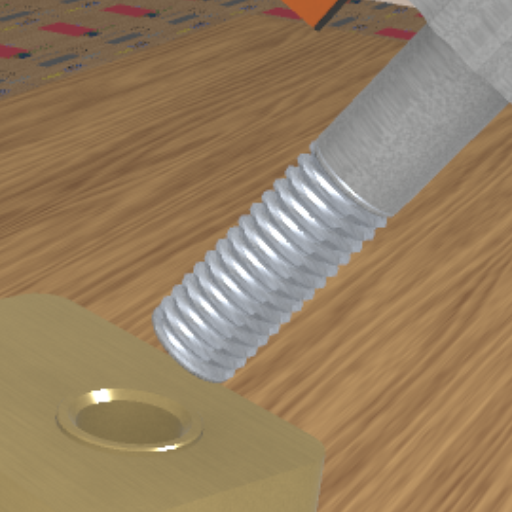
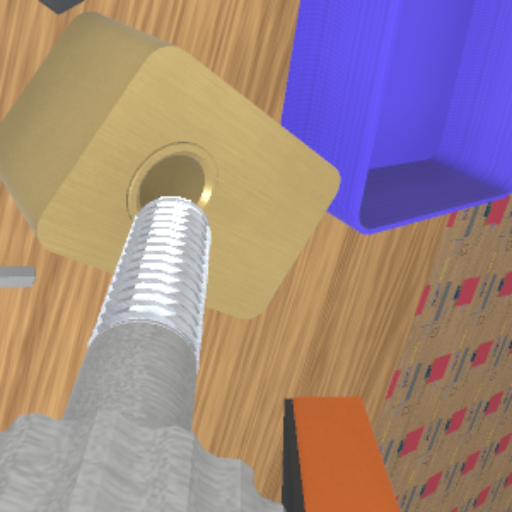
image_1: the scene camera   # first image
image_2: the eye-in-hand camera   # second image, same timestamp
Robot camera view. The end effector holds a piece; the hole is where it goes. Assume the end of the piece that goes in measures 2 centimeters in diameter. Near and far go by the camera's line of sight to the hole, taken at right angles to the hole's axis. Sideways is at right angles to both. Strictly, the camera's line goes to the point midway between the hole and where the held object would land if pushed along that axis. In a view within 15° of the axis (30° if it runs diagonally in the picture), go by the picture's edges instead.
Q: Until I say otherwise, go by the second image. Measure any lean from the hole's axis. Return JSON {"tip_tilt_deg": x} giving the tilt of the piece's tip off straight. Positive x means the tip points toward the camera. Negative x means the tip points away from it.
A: {"tip_tilt_deg": -25}
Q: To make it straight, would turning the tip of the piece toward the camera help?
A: Yes
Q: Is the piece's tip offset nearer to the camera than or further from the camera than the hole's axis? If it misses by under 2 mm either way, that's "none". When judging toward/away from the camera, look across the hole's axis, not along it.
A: nearer
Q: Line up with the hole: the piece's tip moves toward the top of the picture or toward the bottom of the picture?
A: up
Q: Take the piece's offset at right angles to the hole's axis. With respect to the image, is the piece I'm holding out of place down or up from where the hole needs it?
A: down
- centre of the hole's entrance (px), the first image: (129, 415)
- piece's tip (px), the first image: (189, 346)
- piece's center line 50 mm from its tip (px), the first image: (371, 161)
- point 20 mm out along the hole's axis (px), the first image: (139, 321)
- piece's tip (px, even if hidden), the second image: (172, 229)
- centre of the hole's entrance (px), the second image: (176, 191)
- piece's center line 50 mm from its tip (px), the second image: (137, 383)
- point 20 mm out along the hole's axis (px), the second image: (213, 223)
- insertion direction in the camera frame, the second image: [-0.58, -0.30, 0.76]
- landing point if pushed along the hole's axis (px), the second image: (143, 202)
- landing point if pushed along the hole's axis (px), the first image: (180, 423)
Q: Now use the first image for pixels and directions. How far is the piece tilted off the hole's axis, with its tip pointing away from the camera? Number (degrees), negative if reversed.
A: 8
